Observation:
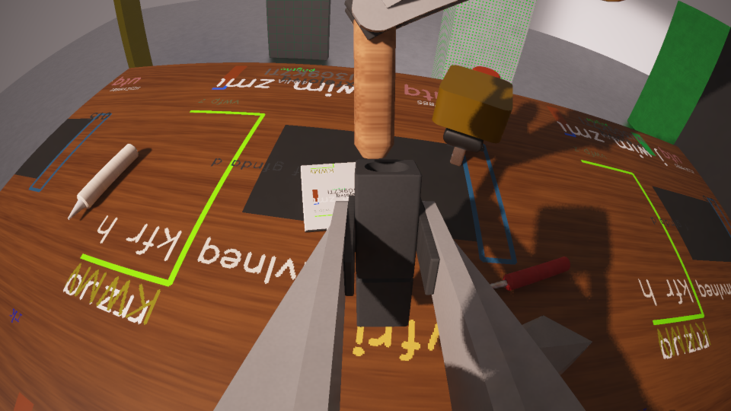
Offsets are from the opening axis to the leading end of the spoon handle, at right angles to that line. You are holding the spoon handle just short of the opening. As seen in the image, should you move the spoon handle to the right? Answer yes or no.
Yes

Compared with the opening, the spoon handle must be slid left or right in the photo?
Right
